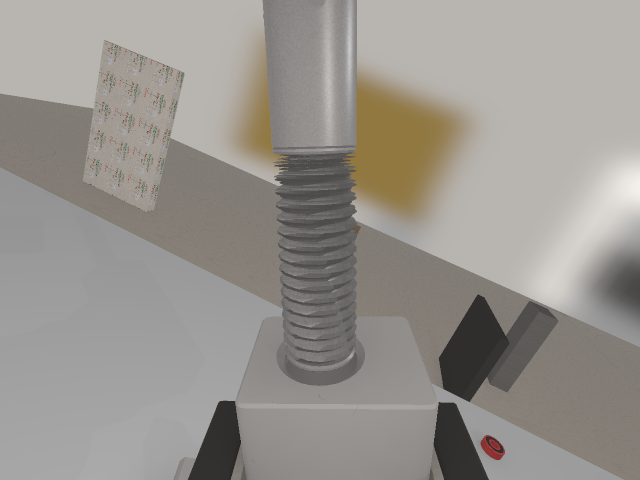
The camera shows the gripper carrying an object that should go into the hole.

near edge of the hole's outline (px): [321, 379]
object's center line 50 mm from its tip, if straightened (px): [314, 166]
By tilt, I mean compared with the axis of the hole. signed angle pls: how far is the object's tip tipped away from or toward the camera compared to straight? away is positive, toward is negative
-4°
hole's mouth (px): [320, 352]
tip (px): [320, 350]
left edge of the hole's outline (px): [283, 353]
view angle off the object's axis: 56°
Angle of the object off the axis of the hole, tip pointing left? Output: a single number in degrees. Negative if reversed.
0
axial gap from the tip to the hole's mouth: 0.8 mm
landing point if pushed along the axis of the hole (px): [320, 352]
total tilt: 4°
